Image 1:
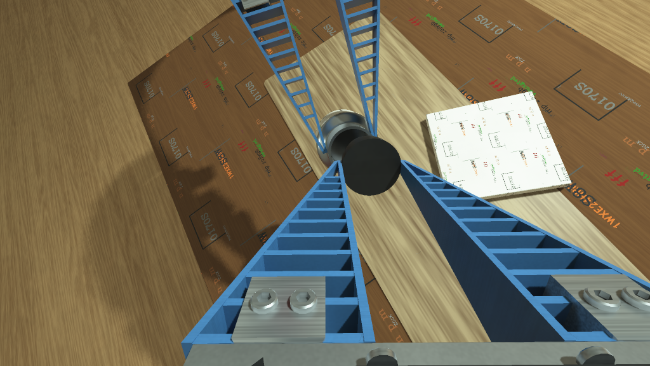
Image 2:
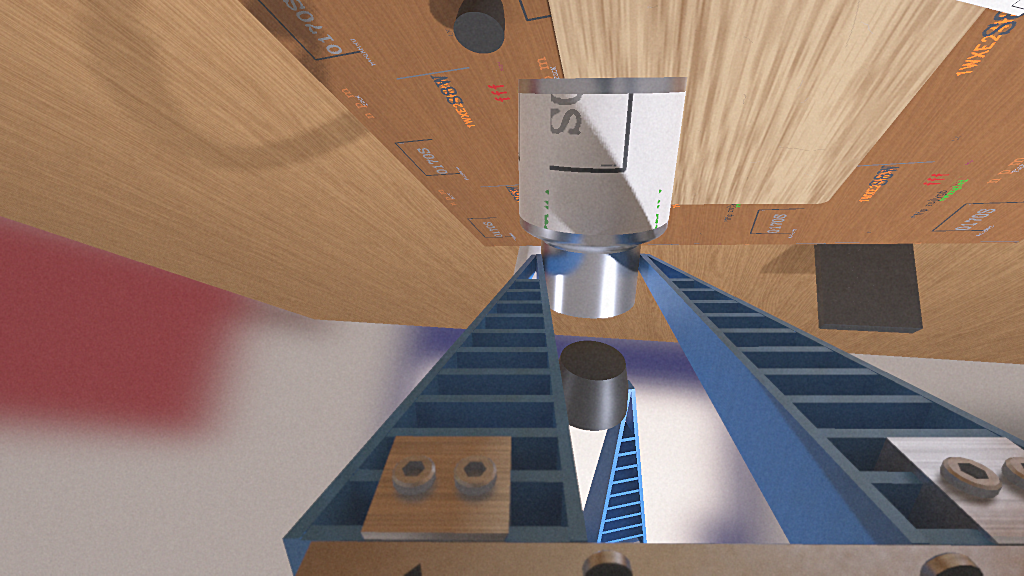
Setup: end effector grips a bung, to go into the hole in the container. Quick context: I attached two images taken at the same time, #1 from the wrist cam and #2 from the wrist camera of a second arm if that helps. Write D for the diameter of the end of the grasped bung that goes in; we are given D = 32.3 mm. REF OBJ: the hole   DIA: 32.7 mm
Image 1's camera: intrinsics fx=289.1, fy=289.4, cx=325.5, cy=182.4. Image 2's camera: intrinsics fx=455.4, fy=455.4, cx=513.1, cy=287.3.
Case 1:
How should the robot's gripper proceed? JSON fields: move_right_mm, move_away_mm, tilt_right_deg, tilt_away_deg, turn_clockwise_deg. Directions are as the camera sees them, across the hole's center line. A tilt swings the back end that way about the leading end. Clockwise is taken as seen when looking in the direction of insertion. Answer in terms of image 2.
{"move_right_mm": -4.0, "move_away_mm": 0.1, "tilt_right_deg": 2, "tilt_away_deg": -4, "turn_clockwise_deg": 0}
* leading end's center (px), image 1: (364, 156)
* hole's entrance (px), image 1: (352, 151)
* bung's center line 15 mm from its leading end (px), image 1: (368, 163)
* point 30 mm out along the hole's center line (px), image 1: (359, 159)
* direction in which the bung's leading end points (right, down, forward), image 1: [-0.04, -0.37, 0.93]
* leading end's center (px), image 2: (592, 359)
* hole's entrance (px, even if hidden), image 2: (586, 296)
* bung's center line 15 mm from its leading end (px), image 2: (589, 387)
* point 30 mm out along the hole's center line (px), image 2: (582, 360)
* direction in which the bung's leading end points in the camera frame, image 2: [0.02, -0.88, -0.48]
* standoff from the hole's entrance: 29 mm
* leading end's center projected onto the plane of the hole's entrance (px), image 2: (597, 297)
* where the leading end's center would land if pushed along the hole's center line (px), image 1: (357, 148)

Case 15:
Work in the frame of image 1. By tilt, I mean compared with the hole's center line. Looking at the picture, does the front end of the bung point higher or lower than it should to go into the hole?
higher

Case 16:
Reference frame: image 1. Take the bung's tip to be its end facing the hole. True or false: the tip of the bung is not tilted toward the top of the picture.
False
